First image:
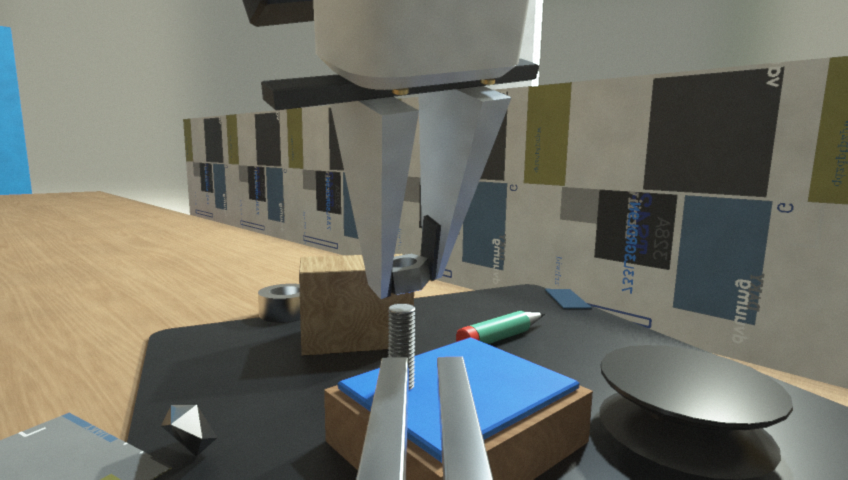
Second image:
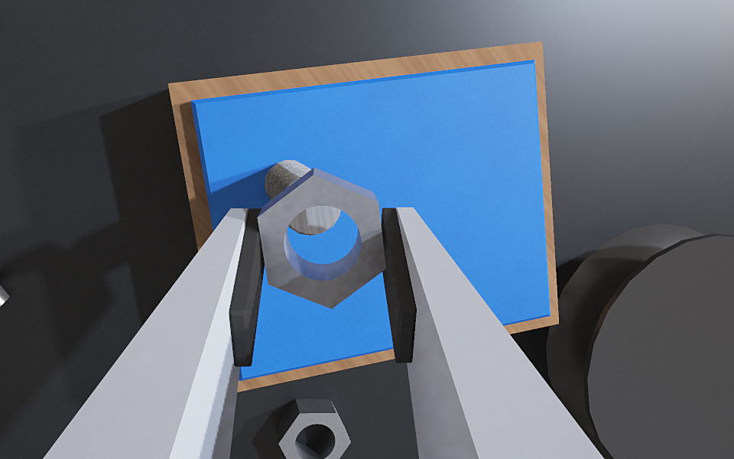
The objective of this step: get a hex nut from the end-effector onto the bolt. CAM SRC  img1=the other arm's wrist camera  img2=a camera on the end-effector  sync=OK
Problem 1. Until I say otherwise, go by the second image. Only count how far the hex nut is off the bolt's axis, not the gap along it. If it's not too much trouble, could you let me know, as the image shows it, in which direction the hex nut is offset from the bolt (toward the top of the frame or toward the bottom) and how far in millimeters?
Toward the bottom of the frame, 2.6 mm

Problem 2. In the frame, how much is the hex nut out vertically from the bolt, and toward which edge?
2.6 mm, toward the bottom edge

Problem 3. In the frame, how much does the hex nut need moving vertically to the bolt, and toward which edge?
2.6 mm, toward the top edge

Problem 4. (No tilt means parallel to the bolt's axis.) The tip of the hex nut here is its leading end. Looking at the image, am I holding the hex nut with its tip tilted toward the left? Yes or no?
No

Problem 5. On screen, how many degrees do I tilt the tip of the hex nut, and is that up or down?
2°, down

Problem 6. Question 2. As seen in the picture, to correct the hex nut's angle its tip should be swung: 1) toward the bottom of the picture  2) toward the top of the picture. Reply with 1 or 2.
1

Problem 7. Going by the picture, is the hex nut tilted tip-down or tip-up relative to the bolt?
tip-up
